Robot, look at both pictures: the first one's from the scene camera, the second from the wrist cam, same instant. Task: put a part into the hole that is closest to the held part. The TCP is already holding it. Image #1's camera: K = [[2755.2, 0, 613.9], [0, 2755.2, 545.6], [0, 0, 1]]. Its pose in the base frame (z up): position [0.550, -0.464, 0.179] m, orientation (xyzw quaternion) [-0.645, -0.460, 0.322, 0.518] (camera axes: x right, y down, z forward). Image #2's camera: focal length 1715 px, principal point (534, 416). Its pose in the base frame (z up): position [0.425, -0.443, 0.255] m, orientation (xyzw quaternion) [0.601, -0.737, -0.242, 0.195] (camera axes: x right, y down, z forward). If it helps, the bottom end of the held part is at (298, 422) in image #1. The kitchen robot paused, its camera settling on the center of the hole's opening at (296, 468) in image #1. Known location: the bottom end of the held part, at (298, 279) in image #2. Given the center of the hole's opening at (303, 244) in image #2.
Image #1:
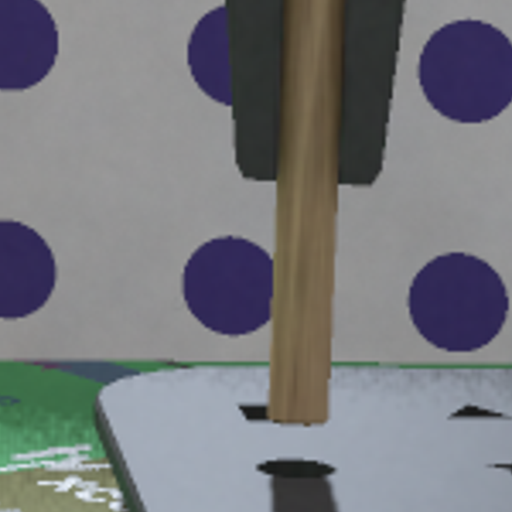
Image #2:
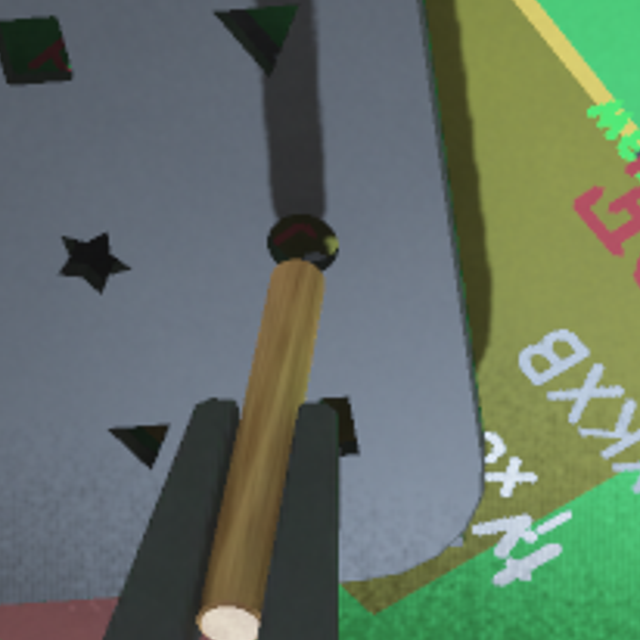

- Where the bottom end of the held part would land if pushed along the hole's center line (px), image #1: (296, 464)
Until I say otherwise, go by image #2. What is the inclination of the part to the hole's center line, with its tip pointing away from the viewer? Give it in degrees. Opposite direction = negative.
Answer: -5.8
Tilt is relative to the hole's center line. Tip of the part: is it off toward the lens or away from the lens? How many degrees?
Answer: Toward the lens, 5.8°
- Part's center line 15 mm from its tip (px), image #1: (305, 220)
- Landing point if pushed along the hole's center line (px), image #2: (302, 259)
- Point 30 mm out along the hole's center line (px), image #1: (309, 61)
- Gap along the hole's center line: 3.2 mm
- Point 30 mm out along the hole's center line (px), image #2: (254, 465)
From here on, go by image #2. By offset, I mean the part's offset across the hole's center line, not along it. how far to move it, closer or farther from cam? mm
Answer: closer, 1.4 mm
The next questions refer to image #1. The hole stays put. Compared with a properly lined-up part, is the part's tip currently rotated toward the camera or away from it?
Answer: The tip is rotated 5.9° toward the camera.
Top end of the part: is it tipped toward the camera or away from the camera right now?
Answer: away
